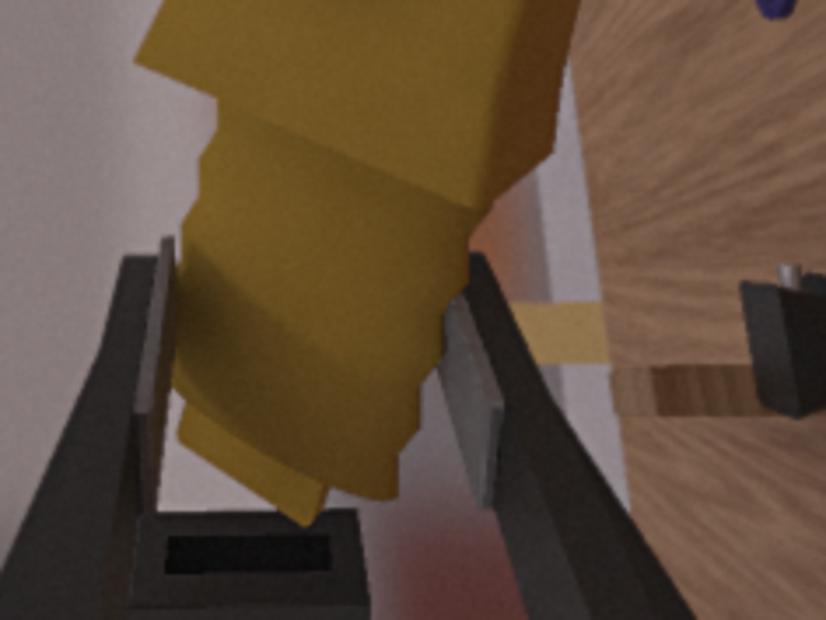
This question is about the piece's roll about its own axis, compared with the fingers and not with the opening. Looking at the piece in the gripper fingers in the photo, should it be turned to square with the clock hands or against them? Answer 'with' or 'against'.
against
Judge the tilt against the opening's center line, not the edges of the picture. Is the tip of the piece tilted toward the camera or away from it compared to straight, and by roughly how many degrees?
Toward the camera, 9°
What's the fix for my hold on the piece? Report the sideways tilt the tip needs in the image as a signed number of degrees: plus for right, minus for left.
16°
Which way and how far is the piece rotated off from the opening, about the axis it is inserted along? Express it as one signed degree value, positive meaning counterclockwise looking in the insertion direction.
-32°
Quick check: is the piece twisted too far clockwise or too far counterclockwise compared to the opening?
clockwise
